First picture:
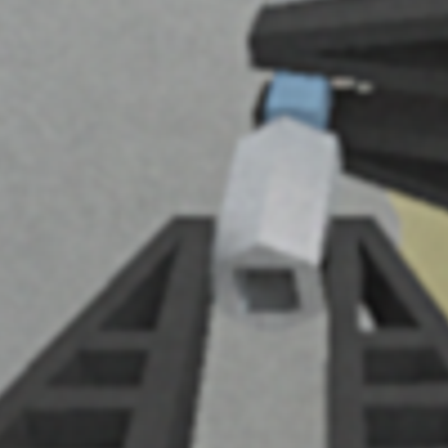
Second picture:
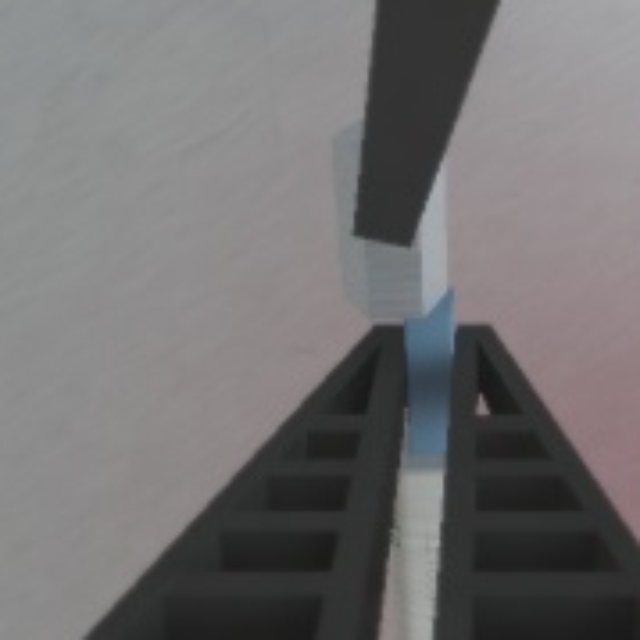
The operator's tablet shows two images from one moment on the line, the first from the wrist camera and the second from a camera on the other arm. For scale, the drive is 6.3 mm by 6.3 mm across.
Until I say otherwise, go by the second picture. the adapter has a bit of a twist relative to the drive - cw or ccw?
ccw
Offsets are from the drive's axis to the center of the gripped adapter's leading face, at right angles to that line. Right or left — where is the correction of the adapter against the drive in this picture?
Right
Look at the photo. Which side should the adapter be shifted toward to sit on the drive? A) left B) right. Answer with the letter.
B
